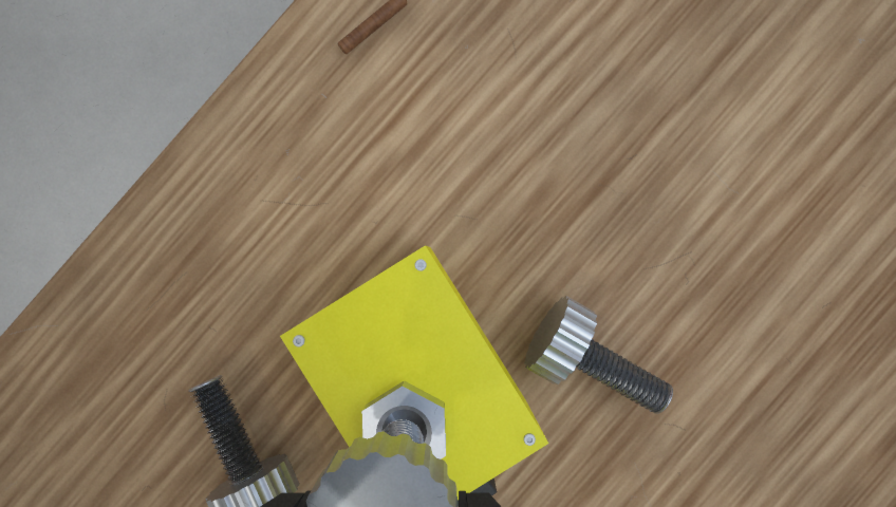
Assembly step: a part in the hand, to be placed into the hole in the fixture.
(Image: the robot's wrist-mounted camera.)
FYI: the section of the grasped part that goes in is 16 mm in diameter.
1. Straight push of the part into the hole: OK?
Yes. It's lined up and straight, so guide it straight in.
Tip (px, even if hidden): [402, 440]
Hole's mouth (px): [403, 433]
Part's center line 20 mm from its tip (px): [396, 462]
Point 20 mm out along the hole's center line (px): [399, 453]
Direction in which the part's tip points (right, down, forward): [0.00, 0.00, 1.00]
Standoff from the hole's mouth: 7.7 mm
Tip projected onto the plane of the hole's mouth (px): [403, 433]
